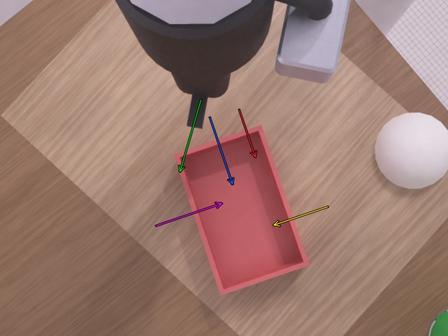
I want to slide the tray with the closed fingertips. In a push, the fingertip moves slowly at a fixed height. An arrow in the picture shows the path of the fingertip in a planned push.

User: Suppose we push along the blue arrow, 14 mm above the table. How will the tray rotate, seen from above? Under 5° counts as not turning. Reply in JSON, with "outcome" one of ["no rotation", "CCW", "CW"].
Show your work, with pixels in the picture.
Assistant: The push goes from [209, 117] to [232, 183].
In the picture, it goes mostly down.
The center of mass is at [241, 209].
The push's line passes through the center of mass.
Pushing down, through the center of mass, slides it with almost no turn.
Answer: {"outcome": "no rotation"}
